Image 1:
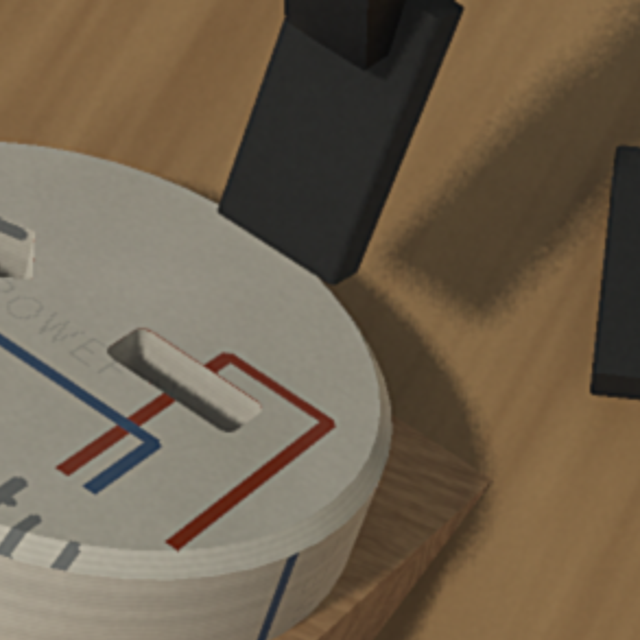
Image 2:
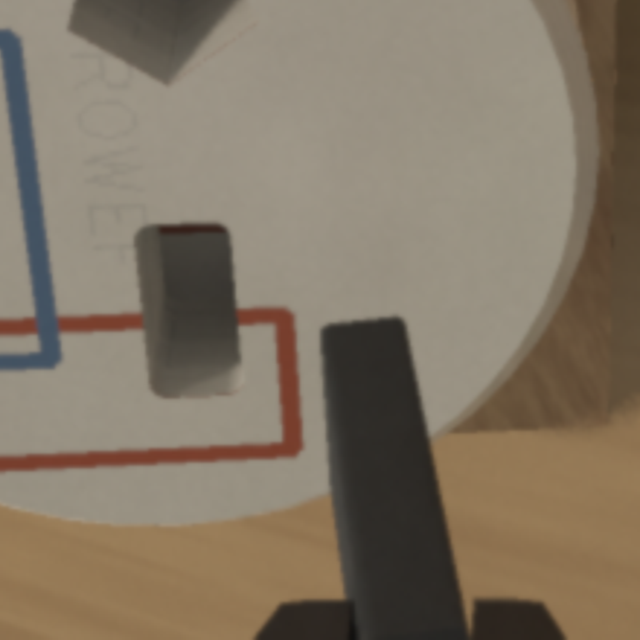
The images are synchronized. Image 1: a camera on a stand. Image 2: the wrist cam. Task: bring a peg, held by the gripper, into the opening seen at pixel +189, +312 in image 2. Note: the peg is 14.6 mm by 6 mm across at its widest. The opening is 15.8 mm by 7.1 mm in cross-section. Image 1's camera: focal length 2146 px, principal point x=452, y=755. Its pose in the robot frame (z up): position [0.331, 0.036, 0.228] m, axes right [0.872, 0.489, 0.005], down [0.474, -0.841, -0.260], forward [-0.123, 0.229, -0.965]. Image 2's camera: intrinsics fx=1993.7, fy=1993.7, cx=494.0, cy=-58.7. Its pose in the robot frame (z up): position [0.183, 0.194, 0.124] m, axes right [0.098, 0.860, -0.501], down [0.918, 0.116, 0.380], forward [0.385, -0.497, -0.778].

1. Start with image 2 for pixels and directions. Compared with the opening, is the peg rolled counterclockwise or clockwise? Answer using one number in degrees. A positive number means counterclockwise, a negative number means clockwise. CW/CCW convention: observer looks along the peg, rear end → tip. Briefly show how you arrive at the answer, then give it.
Across its tip, its midline runs from x=324, y=410 to x=409, y=400
Matched to the opening, that would run from x=324, y=410 to x=409, y=400
So it's rolled about 0°
=> 0
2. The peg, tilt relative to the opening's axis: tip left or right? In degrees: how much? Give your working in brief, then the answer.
Tip at x=367, y=405
20 mm back along its center line: x=401, y=613
If it were straight, that would be at x=368, y=617
The difference has a component of 33.6 px right
At about 16.48 px/mm, that's 33.6 / 16.48 = 2.0 mm
Its rear end leans asin(2.0 / 20) = 6° that way, so its tip points left
=> 6 degrees left
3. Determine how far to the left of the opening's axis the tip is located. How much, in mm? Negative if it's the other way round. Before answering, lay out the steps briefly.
Tip at x=367, y=405, opening at x=189, y=312
Gap along the axis ≈ 11.6 mm
Pushed straight in, it lands at x=366, y=306
Its miss has a component of 176.7 px right
Scale that way ≈ 13.46 px/mm
Offset = 176.7 / 13.46 = 13.1 mm
=> -13.1
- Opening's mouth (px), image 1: x=184, y=379
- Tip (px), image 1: x=287, y=240
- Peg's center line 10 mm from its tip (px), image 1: x=320, y=154
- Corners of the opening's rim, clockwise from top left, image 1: x=101, y=351, x=142, y=324, x=267, y=407, x=228, y=436
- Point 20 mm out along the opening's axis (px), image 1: x=235, y=214
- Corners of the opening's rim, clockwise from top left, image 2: x=132, y=225, x=230, y=221, x=244, y=394, x=150, y=399
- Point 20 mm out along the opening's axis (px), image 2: x=165, y=495
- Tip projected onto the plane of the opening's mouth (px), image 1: x=257, y=331
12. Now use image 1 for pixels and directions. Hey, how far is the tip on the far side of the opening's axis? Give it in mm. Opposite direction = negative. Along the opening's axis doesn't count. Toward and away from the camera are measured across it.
12.0
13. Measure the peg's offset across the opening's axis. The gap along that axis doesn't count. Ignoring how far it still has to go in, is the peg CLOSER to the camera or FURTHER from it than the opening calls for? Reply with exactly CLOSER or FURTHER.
FURTHER
